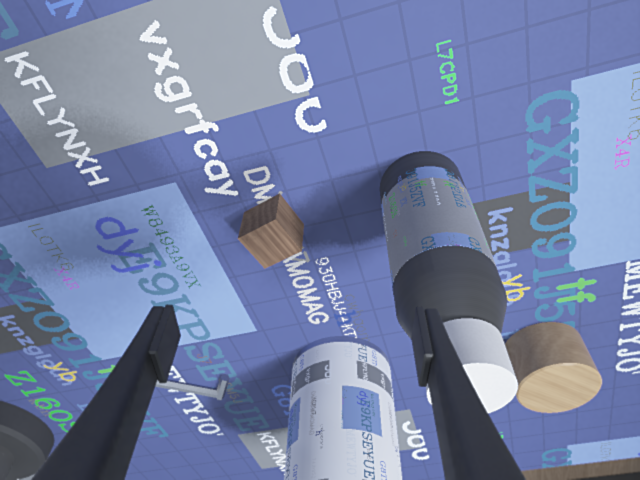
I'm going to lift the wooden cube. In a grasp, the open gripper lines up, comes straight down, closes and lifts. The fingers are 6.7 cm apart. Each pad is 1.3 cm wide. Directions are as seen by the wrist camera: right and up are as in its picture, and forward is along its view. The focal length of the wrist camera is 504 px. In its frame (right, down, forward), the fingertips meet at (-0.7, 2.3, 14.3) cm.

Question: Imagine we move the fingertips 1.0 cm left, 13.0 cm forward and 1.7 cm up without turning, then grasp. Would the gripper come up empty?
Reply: Yes.

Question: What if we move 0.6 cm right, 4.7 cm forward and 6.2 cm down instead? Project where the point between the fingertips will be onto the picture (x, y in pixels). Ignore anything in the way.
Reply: (317, 465)

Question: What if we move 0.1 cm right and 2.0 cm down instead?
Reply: (298, 389)

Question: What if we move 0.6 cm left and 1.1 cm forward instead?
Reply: (276, 315)

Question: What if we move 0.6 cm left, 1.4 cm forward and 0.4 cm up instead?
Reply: (279, 300)
